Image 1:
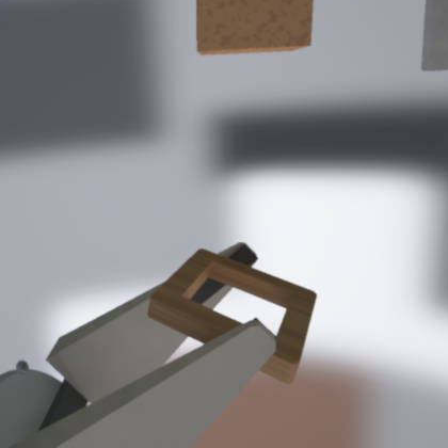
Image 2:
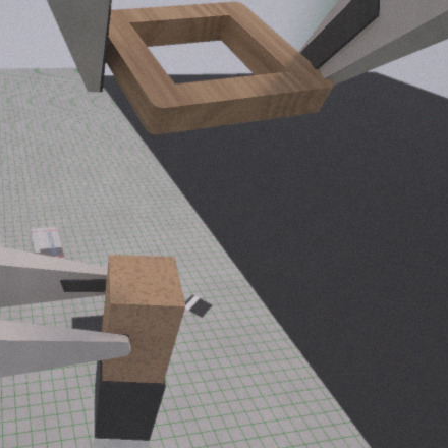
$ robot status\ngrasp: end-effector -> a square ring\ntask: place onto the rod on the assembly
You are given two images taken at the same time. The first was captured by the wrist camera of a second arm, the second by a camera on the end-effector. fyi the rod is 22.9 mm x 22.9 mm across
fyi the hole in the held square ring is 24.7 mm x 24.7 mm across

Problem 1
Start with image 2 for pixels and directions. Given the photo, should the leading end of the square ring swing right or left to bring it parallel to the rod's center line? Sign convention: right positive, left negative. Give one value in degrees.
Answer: 5.0
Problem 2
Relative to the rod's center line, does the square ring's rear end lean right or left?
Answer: right
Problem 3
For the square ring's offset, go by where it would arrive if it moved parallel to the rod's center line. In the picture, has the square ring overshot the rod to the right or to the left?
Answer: It has overshot to the right.
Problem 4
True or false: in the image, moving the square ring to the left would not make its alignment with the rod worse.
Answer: True
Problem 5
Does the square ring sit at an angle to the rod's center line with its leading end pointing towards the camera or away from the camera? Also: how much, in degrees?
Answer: away, 11.4°
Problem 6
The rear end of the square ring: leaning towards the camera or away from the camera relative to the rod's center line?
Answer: towards
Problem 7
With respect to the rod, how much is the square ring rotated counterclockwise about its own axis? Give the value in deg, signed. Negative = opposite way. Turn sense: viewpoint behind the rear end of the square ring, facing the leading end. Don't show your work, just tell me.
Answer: 18.3
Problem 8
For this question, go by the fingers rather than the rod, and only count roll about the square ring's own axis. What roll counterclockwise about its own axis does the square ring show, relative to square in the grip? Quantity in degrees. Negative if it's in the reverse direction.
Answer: 18.1
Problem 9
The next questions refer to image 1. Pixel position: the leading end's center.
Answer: [239, 294]
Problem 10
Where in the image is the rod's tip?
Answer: [248, 51]
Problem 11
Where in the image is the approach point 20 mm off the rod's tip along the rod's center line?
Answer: [246, 136]
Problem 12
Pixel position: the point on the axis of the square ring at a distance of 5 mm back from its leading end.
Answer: [235, 309]
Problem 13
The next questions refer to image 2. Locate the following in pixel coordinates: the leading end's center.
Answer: [197, 72]
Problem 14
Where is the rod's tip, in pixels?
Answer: [144, 278]
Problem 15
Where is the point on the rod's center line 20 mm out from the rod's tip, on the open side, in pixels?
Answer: [153, 229]
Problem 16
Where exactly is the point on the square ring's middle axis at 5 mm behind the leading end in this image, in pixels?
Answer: [204, 49]
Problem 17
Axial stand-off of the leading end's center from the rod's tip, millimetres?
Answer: 64 mm
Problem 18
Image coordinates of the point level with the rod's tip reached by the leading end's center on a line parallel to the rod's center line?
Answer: [154, 280]
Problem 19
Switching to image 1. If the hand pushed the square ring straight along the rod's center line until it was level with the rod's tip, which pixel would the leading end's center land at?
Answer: [244, 51]
